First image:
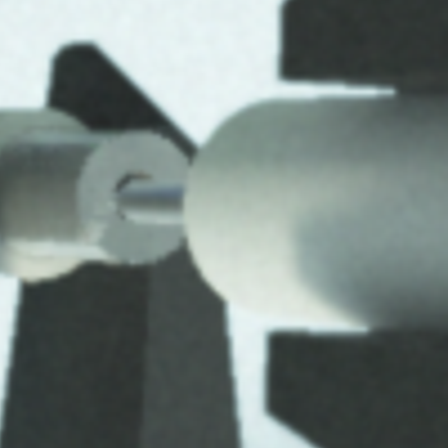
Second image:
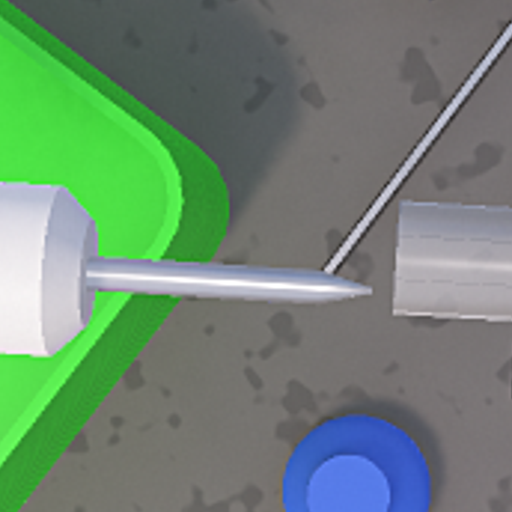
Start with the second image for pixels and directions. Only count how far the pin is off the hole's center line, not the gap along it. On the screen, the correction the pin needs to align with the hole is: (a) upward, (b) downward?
(a) upward
